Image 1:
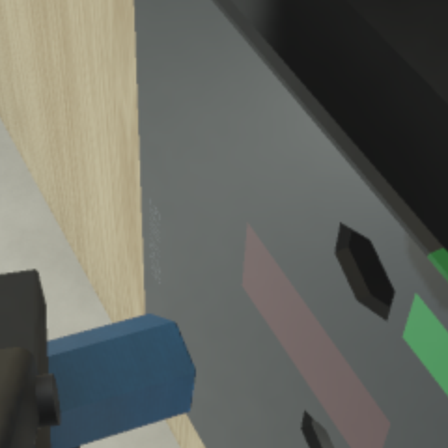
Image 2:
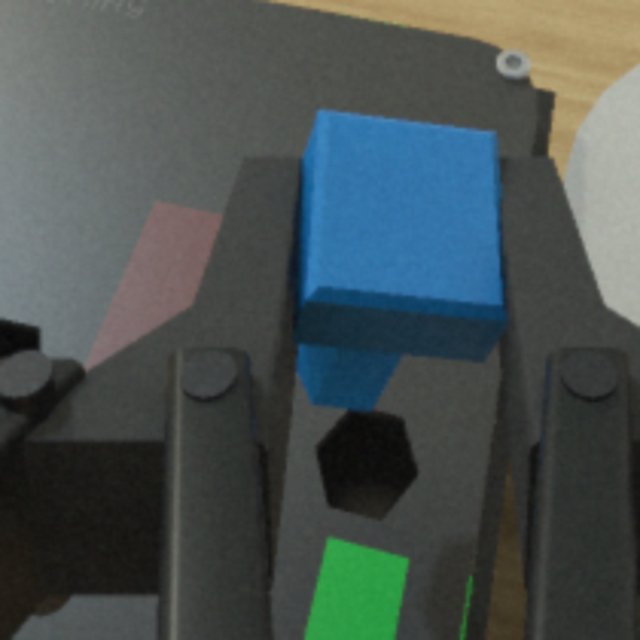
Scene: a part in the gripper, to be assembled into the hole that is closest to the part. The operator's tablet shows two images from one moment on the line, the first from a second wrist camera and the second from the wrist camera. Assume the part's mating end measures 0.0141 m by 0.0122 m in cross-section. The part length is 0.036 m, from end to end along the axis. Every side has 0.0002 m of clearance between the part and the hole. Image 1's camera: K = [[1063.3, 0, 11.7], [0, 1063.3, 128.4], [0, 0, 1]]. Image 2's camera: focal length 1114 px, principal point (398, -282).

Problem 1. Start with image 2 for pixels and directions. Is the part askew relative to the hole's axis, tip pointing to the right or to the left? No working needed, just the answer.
Left

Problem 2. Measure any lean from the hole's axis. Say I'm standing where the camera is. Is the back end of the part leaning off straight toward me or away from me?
Toward

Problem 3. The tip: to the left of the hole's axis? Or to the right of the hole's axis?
Left

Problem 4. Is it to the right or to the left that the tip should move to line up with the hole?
Right

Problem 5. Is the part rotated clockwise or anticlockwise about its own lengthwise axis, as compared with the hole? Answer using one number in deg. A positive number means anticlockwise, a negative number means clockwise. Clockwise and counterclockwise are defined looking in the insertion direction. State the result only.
13

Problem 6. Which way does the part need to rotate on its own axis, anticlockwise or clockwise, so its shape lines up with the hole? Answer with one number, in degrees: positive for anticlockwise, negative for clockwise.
-13

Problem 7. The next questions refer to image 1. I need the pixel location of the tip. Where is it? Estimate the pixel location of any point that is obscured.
(172, 360)

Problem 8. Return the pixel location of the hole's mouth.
(363, 271)

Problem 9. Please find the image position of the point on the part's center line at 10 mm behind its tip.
(105, 380)

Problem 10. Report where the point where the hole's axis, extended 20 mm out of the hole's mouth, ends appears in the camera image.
(233, 325)

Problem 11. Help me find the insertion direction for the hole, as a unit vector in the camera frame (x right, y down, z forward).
[0.92, -0.34, 0.17]

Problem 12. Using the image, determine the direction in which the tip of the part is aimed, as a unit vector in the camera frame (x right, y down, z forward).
[0.93, -0.18, 0.33]

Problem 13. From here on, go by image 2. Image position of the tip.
(343, 353)

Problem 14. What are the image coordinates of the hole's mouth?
(366, 460)

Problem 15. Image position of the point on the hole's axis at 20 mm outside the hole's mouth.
(363, 393)

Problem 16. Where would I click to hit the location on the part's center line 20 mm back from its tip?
(378, 277)

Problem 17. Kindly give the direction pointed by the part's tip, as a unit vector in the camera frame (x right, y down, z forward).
[-0.22, 0.76, 0.61]

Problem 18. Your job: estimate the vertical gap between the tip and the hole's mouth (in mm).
29

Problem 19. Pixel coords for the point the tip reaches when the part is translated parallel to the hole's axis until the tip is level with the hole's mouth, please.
(349, 456)

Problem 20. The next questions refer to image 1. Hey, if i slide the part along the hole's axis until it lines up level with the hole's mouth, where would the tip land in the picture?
(361, 280)
